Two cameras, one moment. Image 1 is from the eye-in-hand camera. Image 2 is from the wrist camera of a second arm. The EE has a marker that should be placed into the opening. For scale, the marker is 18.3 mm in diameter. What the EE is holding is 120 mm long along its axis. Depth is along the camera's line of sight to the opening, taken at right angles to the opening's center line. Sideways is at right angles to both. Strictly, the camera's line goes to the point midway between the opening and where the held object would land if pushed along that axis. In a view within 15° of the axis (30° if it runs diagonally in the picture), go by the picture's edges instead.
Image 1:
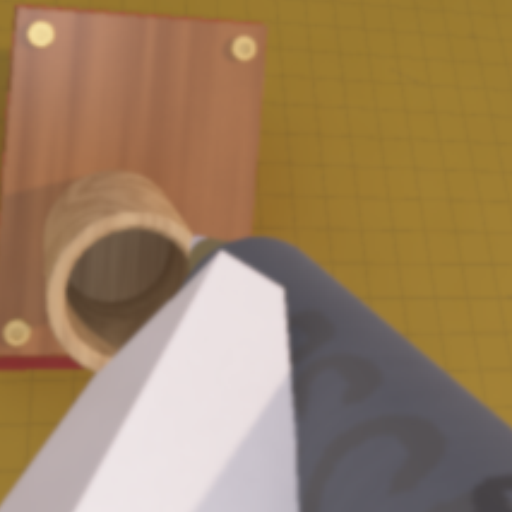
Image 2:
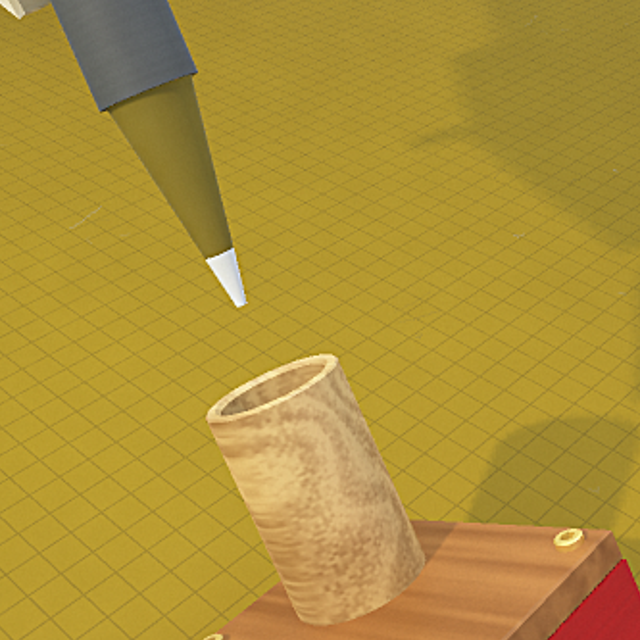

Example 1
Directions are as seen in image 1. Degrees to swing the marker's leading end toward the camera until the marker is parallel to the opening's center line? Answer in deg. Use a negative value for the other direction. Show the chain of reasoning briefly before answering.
Leading end at (196, 241)
50 mm back along its center line: (272, 342)
If it were straight, that would be at (273, 353)
The difference has a component of 10.1 px toward the camera
At about 9.15 px/mm, that's 10.1 / 9.15 = 1.1 mm
Its tail end leans asin(1.1 / 50) = 1° that way, so its leading end points away from the camera
Answer: 1

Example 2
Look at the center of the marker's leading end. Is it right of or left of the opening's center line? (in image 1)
Right

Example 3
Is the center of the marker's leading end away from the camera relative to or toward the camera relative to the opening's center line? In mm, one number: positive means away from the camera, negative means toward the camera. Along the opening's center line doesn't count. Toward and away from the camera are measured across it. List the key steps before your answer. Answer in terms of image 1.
Image 1: leading end at (196, 241), opening at (131, 295)
Image 2: leading end at (241, 305), opening at (271, 386)
Let g be the gap along the axis, d the offset away from image 1's camera, and s the offset to the right in image 1
s ≈ 12.8 mm
In image 1 it looks -3.7 mm out along the axis: 0.3 g + 0.95 d - 0.12 s = -3.7
In image 2 it looks 15.4 mm out along the axis: 0.98 g + 0.1 d - 0.19 s = 15.4
Solving: g = 19.0 mm, d = -8.3 mm
Answer: -8.3
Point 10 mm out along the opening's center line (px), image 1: (137, 312)
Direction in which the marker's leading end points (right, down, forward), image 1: [-0.27, 0.01, 0.96]
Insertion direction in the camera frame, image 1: [-0.27, -0.01, 0.96]
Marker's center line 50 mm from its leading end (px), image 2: (127, 41)
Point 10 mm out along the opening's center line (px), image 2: (250, 340)
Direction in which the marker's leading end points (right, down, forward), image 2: [0.38, 0.91, 0.15]
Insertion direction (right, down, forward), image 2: [0.39, 0.91, 0.14]
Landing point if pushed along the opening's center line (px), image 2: (285, 399)
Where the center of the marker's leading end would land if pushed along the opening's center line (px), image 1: (178, 216)

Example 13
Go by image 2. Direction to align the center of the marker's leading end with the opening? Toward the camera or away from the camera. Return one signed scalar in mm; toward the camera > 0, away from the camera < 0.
-15.2

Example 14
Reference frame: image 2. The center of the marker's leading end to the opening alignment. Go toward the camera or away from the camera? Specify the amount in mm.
Away, 15.2 mm
